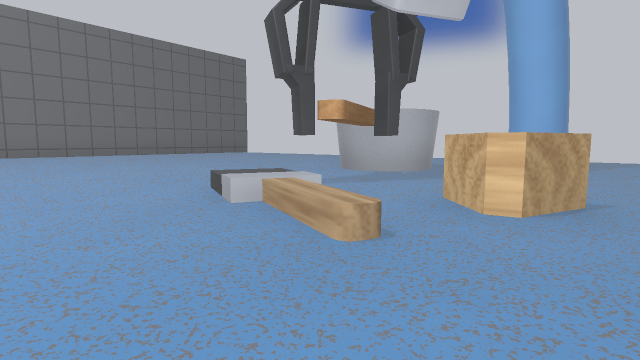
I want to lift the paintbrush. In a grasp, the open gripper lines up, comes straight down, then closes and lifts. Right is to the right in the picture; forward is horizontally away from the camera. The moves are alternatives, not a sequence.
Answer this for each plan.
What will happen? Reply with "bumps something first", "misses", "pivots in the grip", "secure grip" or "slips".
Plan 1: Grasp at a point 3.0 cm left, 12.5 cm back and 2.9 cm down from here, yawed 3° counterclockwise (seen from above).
secure grip
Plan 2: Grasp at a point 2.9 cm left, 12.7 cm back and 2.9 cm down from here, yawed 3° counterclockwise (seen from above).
secure grip
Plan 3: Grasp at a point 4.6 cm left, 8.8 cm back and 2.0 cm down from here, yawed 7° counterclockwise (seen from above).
misses
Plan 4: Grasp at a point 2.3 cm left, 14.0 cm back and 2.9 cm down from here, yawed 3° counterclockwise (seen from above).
secure grip
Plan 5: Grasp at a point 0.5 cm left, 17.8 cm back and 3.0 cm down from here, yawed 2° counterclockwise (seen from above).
secure grip
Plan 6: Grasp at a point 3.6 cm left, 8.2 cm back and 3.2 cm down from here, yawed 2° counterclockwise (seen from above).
bumps something first
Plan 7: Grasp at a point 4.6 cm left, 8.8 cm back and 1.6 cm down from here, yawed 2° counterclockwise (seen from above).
misses
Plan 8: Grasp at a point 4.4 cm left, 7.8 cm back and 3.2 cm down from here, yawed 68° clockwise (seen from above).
bumps something first
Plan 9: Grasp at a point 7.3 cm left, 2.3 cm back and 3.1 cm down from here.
bumps something first
